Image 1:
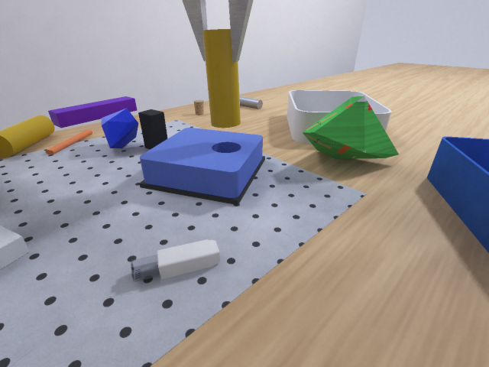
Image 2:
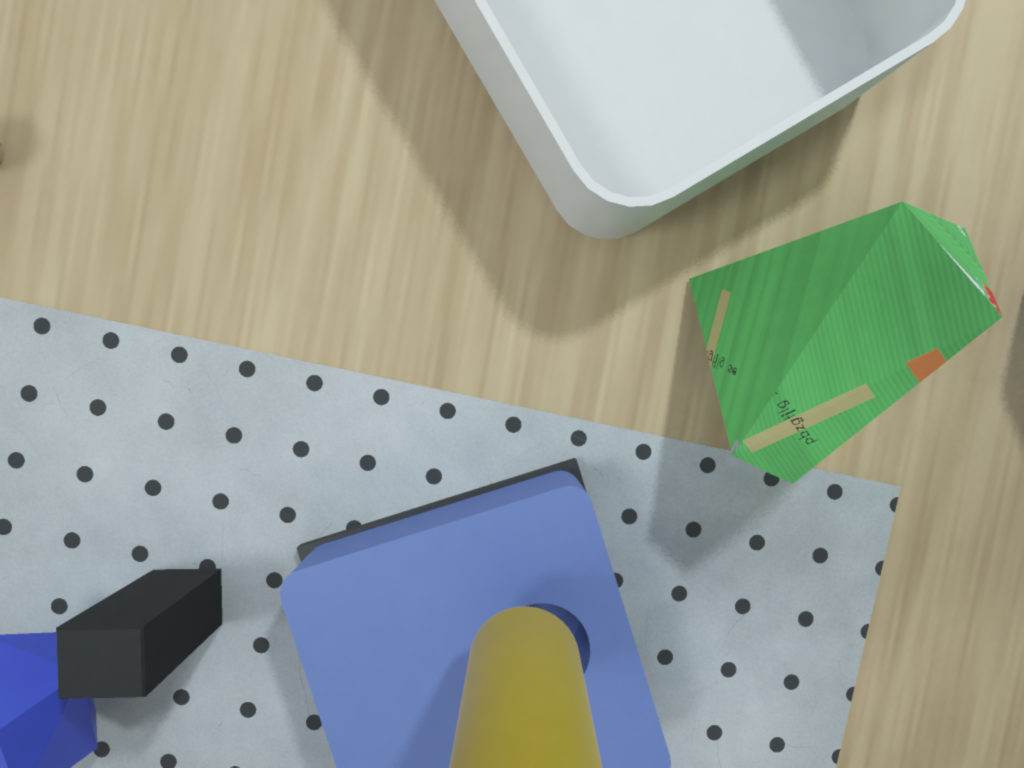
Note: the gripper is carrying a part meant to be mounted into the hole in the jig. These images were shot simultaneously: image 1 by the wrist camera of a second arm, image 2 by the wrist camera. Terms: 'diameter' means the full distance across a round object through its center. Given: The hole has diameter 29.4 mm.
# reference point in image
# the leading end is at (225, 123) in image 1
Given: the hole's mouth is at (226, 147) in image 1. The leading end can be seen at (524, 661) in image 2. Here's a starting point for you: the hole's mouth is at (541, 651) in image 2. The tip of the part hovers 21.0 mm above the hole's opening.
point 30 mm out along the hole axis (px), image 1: (225, 117)
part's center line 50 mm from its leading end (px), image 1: (222, 68)
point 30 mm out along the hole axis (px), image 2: (551, 710)
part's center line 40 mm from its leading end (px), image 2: (525, 763)
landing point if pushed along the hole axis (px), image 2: (521, 625)
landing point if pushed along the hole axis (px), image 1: (226, 143)
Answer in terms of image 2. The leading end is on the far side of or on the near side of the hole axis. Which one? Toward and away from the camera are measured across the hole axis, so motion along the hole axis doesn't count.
near side
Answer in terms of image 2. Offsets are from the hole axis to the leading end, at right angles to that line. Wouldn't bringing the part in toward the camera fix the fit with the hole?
No
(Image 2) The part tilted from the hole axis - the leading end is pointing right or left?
right
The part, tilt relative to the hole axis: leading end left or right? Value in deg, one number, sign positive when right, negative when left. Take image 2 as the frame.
+3
